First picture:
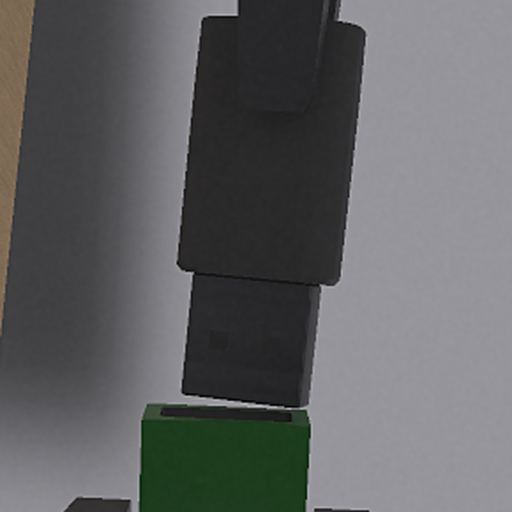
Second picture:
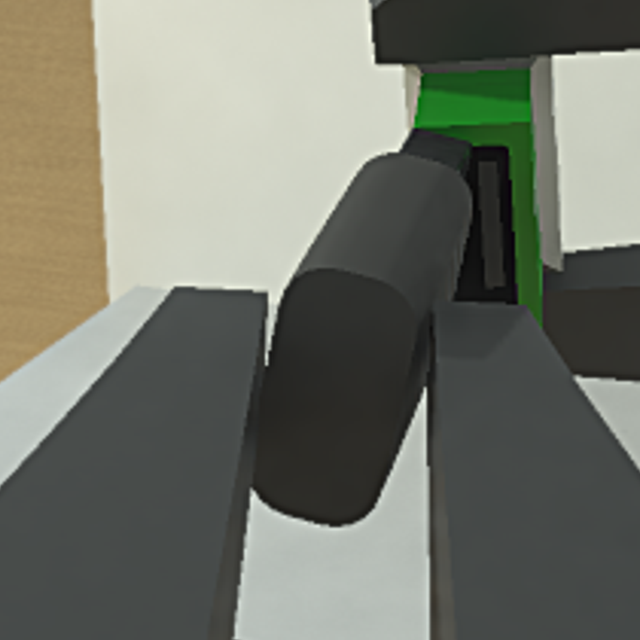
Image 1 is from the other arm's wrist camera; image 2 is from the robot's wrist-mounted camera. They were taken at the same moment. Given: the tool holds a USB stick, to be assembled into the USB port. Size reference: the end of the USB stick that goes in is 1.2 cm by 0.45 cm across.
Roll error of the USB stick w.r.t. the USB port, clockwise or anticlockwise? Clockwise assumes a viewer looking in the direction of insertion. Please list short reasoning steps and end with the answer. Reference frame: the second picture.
Across its tip, its midline runs from x=394, y=204 to x=456, y=220
Matched to the USB port, that would run from x=393, y=213 to x=456, y=212
So it's rolled about 16° clockwise
Answer: Clockwise
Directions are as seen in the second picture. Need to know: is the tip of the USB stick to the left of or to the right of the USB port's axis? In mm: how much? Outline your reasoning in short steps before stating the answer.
Tip at x=425, y=212, USB port at x=478, y=229
Gap along the axis ≈ 0.7 mm
Pushed straight in, it lands at x=425, y=209
Its miss has a component of 54.4 px to the left
Scale that way ≈ 14.07 px/mm
Offset = 54.4 / 14.07 = 3.9 mm
Answer: Left, 3.9 mm
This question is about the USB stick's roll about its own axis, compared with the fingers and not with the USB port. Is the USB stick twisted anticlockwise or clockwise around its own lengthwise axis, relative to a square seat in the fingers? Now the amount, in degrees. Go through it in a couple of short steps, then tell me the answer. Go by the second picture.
Across its tip, its midline runs from x=394, y=204 to x=456, y=220
Square in the fingers, that would run from x=393, y=209 to x=456, y=215
So it's rolled about 9° clockwise
Answer: Clockwise, 9 deg
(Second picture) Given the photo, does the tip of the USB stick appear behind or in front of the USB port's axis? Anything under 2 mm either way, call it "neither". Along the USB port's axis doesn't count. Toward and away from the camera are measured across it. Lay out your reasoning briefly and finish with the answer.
The second picture: tip at x=425, y=212, USB port at x=478, y=229
The first picture: tip at x=244, y=400, USB port at x=226, y=414
Let g be the gap along the axis, d the offset away from the second picture's camera, and s the offset to the right in the second picture
s ≈ -3.9 mm
In the second picture it looks -0.9 mm out along the axis: 0.35 g + 0.94 d + 0.03 s = -0.9
In the first picture it looks 1.4 mm out along the axis: 0.98 g + 0.03 d - 0.19 s = 1.4
Solving: g = 0.7 mm, d = -1.1 mm
Answer: neither
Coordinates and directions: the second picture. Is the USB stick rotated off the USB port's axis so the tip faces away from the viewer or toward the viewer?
Away
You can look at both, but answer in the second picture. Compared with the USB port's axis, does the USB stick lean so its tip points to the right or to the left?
Right
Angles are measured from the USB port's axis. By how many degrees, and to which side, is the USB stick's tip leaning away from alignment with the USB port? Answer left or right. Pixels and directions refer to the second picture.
6 degrees, right
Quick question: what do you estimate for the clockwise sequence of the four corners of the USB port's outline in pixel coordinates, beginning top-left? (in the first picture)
x=162, y=406, x=291, y=412, x=293, y=422, x=159, y=416
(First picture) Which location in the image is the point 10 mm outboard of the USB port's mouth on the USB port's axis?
x=231, y=310
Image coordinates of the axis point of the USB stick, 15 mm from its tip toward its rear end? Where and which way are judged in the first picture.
x=260, y=247
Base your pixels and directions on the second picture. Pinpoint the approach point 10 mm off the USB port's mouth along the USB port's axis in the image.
x=474, y=281
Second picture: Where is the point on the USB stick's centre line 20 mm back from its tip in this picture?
x=377, y=305
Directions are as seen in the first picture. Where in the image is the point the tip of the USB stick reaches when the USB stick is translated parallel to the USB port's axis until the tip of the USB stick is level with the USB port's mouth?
x=244, y=408
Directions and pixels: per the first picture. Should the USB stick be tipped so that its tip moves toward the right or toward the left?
Its tip should move toward the right.
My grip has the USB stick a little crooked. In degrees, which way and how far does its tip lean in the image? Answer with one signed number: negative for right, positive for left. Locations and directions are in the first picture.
3°
